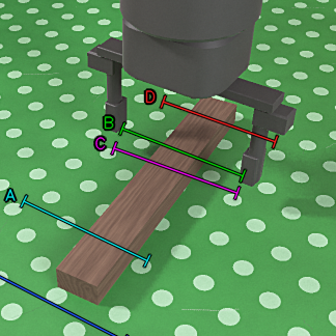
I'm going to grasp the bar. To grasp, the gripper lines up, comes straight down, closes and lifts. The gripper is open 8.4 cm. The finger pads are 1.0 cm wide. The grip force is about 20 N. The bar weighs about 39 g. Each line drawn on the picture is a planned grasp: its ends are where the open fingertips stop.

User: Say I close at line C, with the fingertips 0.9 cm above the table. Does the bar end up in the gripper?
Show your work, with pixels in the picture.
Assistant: Open fingertips: [114, 148] and [237, 193]
Way in: clear.
The fingers overlap it by 0.6 cm from their tips.
Width at the pads: 2.4 cm
Once gripped, the pads press on it head-on.
Weight: about 39 g
Center of mass: [158, 184], 1.5 cm horizontally from the middle of where it's gripped
The pads can hold that.
Answer: Yes
